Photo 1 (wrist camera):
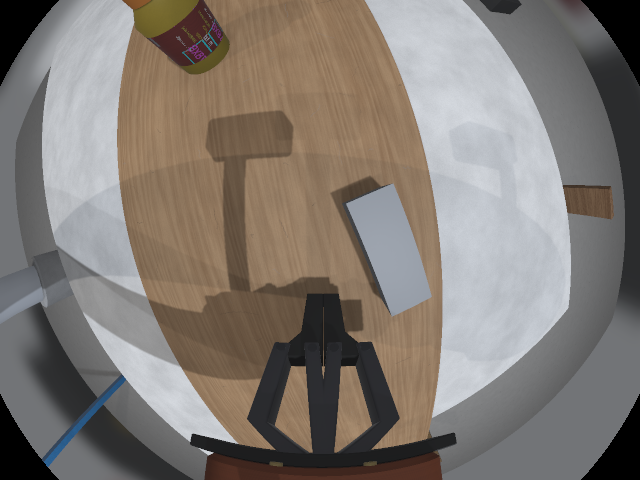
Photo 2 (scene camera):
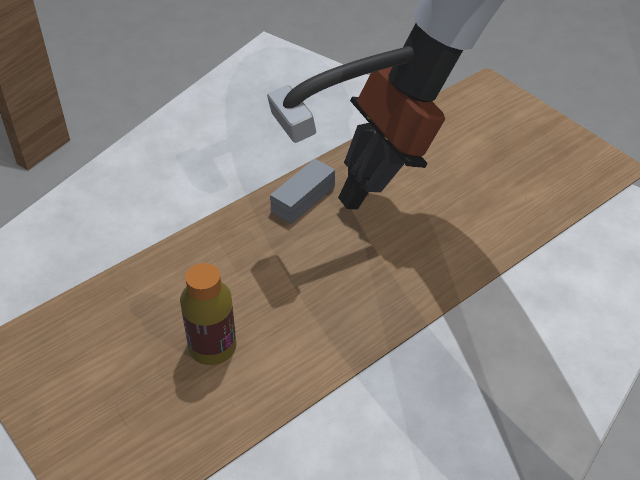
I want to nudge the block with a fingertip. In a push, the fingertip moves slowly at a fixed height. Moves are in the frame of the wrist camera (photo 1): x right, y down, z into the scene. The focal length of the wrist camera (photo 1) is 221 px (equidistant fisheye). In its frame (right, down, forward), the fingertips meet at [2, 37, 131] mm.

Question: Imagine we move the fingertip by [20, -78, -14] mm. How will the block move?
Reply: It slides, and turns clockwise by about 25° (seen from above).
